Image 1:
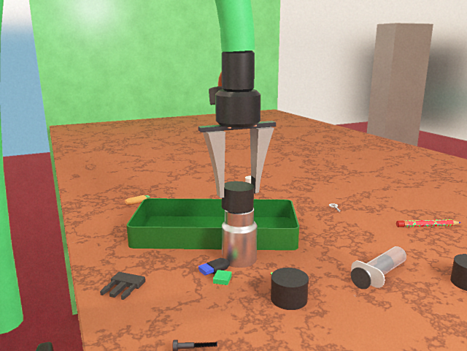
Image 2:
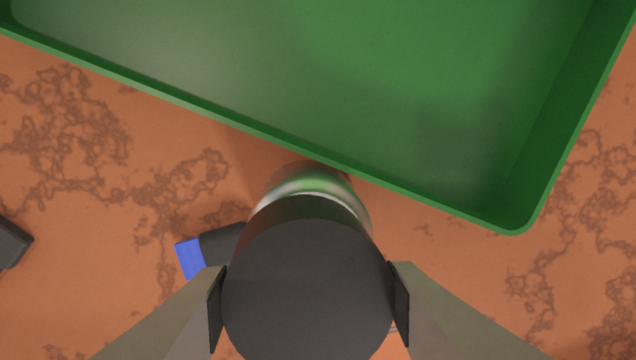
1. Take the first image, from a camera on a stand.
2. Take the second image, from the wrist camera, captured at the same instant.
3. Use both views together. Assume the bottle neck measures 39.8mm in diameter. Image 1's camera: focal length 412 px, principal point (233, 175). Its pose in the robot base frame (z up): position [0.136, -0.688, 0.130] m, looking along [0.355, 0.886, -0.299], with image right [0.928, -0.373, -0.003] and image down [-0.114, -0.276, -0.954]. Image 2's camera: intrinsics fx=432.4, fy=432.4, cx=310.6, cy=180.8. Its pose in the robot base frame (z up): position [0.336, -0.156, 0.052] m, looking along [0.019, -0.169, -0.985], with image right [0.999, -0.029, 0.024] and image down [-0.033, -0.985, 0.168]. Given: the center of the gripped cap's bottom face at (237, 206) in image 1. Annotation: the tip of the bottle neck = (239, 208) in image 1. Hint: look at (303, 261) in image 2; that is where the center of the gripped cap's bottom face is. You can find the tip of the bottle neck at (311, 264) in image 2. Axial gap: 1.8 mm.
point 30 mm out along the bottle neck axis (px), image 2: (314, 306)
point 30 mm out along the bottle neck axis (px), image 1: (239, 187)
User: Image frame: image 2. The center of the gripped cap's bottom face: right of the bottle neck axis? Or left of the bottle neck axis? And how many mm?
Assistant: 2.3 mm left
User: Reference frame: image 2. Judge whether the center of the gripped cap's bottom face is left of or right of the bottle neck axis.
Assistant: left
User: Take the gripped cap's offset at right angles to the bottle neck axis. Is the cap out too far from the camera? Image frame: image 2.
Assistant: No
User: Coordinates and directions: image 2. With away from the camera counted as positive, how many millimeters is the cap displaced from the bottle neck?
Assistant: -1.6 mm
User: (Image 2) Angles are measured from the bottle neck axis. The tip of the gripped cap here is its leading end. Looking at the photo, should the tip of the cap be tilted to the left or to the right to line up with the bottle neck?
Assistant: To the right.
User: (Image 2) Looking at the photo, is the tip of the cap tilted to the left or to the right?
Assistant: To the left.
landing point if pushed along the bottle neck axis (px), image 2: (303, 259)
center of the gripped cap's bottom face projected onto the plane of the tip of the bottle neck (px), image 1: (237, 208)
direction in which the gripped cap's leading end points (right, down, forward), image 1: [-0.03, 0.96, 0.28]
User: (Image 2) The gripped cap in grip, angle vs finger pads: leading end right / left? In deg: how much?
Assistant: 2° left
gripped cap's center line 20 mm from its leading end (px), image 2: (307, 287)
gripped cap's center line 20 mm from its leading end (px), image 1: (237, 193)
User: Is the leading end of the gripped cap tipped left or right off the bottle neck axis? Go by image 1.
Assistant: left
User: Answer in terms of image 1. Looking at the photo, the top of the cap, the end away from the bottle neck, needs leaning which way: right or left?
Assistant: left
